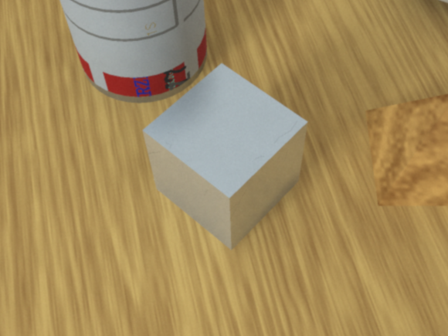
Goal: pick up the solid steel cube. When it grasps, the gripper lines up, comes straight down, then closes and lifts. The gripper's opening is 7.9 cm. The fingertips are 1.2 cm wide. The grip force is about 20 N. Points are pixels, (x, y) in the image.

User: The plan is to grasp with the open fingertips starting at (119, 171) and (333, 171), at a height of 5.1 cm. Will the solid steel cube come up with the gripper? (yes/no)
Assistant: no
